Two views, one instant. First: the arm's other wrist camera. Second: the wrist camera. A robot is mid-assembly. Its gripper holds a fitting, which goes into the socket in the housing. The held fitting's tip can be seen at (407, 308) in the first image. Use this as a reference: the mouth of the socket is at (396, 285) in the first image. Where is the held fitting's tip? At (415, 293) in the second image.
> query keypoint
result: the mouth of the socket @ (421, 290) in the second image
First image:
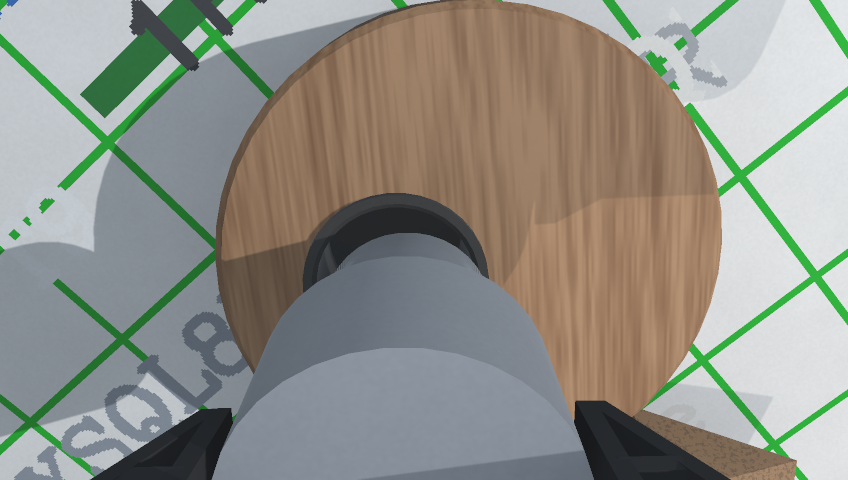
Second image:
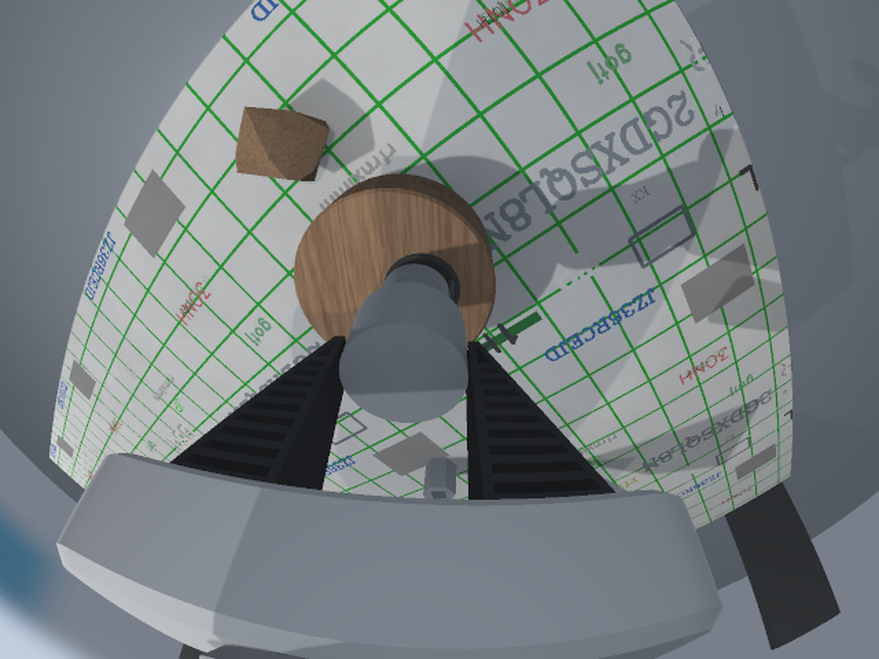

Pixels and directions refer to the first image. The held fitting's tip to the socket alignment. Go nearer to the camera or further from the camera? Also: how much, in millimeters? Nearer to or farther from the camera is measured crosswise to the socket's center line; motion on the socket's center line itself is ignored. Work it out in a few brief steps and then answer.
The first image: tip at (407, 308), socket at (396, 285)
The second image: tip at (415, 293), socket at (421, 290)
Let g be the gap along the axis, d the offset away from the first image's camera, and s the offset to the right in the first image
s ≈ 1.8 mm
In the first image it looks 3.9 mm out along the axis: 0.37 g + 0.93 d - 0.02 s = 3.9
In the second image it looks 1.7 mm out along the axis: 0.48 g - 0.86 d + 0.16 s = 1.7
Solving: g = 6.1 mm, d = 1.8 mm
Final answer: 1.8 mm nearer

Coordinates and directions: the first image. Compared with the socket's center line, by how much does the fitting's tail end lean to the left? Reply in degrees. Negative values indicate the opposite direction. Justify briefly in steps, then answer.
Tip at (407, 308)
30 mm back along its center line: (405, 402)
If it were straight, that would be at (413, 401)
The difference has a component of 7.5 px to the left
At about 7.75 px/mm, that's 7.5 / 7.75 = 1.0 mm
Its tail end leans asin(1.0 / 30) = 2° that way, so its tip points to the right
Final answer: 2

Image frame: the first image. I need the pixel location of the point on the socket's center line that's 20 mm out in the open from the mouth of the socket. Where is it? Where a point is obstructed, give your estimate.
(397, 335)

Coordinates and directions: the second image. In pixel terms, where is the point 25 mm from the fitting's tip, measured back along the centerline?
(410, 327)

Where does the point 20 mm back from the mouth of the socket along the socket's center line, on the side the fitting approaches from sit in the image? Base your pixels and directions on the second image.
(416, 315)

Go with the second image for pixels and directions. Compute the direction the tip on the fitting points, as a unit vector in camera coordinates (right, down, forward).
[0.00, -0.54, 0.84]

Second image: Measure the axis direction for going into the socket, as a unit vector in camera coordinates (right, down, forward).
[0.03, -0.54, 0.84]

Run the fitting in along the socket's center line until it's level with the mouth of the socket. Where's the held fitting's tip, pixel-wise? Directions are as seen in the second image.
(417, 286)

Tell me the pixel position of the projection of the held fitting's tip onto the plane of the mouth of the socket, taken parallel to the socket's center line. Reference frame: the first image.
(407, 294)

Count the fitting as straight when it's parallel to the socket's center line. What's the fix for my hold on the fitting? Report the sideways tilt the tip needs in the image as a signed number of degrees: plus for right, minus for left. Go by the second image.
2°

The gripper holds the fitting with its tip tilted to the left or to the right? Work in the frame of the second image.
The tip is tilted to the left.
